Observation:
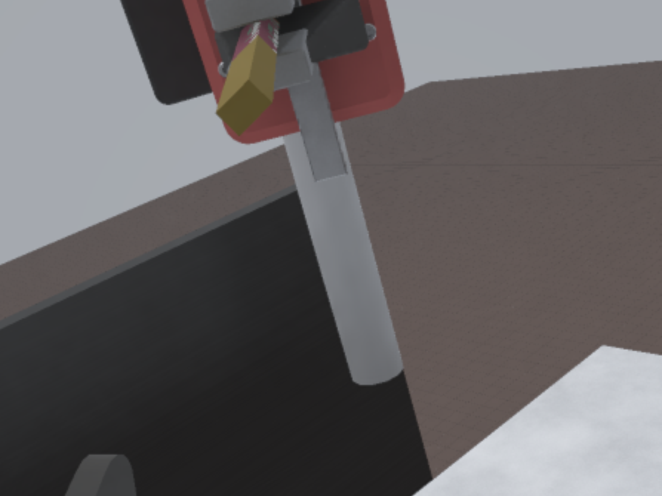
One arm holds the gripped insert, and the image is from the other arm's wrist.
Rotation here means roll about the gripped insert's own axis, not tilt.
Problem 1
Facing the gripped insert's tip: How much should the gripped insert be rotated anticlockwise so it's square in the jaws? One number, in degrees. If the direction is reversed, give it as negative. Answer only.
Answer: -29
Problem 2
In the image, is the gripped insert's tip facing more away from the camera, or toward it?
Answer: toward
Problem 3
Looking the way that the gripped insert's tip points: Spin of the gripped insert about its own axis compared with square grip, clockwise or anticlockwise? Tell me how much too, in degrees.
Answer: clockwise, 29 degrees
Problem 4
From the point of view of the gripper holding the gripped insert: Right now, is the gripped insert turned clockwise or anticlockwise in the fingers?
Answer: clockwise
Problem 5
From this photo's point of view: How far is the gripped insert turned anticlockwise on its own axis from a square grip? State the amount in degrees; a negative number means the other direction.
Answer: 29
